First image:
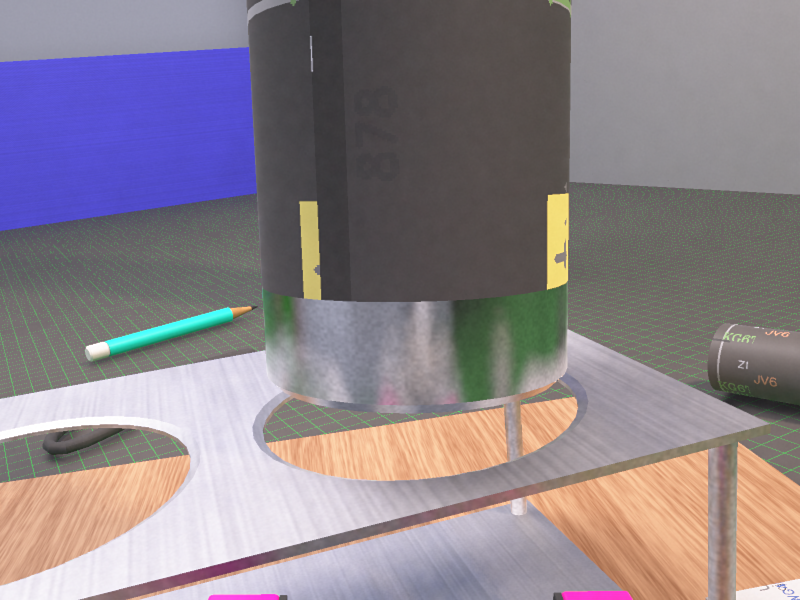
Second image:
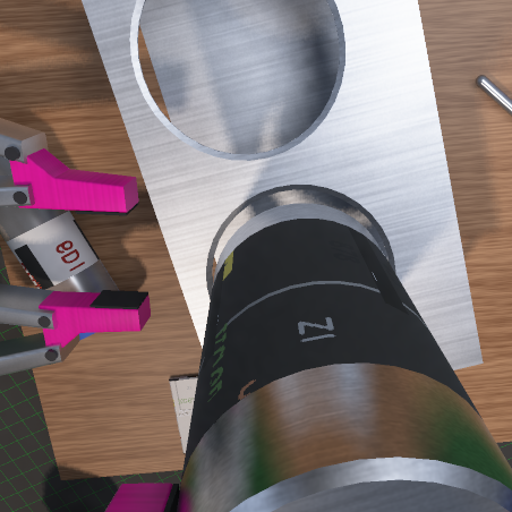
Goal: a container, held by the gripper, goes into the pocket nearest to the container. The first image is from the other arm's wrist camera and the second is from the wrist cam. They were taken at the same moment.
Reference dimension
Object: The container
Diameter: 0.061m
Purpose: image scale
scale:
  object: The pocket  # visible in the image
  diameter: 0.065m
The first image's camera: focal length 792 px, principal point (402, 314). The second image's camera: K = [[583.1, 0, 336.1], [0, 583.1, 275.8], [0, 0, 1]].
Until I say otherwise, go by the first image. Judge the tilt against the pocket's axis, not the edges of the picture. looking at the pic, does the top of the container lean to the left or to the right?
right
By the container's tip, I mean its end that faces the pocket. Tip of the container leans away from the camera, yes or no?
No
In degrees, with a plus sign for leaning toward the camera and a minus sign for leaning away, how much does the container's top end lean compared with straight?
-5.4°
